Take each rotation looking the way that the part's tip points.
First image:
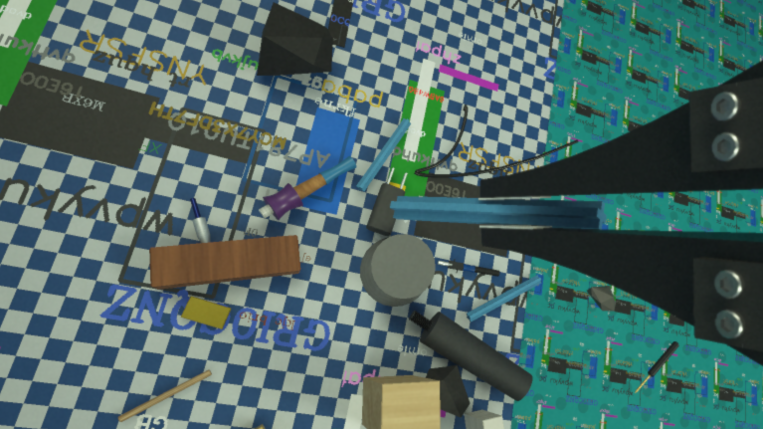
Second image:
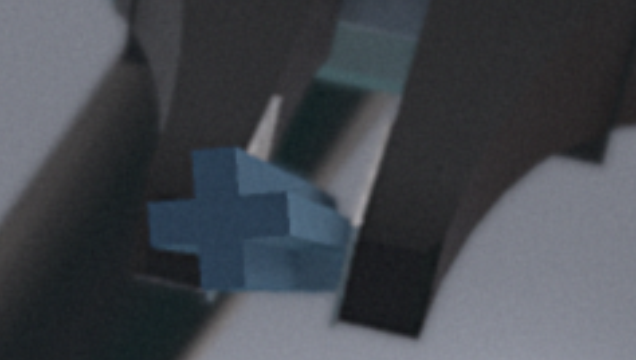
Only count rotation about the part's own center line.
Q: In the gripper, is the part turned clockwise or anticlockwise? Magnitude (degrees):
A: 17.5° clockwise
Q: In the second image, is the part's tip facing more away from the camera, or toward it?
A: toward
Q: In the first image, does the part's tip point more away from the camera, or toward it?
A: away
